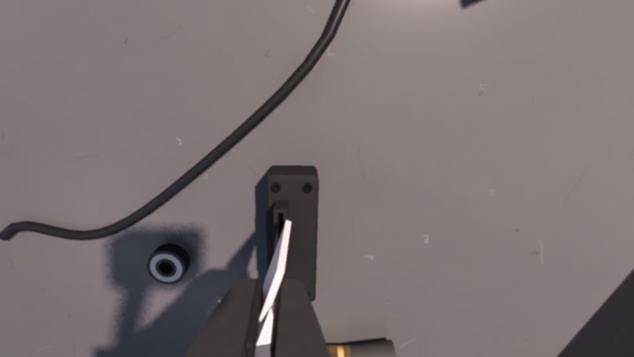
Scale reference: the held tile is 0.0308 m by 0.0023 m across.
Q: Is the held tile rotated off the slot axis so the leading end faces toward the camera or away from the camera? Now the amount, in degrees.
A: 0.2 degrees toward
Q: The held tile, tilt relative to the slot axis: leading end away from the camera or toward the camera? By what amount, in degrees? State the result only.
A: 0.2 degrees toward
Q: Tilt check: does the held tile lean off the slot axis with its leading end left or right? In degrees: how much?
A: 1.5 degrees right
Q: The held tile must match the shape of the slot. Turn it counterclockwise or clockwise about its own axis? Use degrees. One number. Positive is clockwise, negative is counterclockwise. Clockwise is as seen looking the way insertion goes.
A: -18.2
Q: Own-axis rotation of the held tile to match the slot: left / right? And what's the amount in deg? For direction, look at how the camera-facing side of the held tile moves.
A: 18.2 degrees left
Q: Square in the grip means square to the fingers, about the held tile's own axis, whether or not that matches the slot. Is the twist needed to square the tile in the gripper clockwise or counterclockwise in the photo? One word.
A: counterclockwise
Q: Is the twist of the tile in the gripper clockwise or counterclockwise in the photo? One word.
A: clockwise
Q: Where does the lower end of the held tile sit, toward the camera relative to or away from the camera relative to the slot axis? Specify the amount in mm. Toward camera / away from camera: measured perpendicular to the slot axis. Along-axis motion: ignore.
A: 3 mm toward
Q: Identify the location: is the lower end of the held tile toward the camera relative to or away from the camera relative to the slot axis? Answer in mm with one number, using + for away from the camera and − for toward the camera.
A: -3
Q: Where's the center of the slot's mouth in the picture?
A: (280, 243)
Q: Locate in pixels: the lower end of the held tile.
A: (277, 250)
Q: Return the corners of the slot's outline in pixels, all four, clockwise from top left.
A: (277, 212), (283, 212), (284, 271), (278, 271)
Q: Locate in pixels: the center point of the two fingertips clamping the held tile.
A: (270, 286)
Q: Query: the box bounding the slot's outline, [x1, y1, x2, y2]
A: [277, 212, 284, 271]
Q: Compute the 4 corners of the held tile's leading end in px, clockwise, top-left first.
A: (286, 219), (291, 221), (270, 279), (265, 278)
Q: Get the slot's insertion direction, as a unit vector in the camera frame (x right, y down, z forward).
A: [0.03, -0.31, 0.95]
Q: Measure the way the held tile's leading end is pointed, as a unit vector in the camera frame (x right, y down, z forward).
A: [0.05, -0.31, 0.95]
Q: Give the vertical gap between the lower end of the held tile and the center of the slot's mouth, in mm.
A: 12
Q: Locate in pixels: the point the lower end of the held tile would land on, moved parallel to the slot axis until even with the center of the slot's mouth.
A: (279, 237)
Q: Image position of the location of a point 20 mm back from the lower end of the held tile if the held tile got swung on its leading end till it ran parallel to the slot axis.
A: (274, 277)
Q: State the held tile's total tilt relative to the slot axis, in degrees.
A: 1.5
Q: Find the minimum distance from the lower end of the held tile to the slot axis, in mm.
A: 3
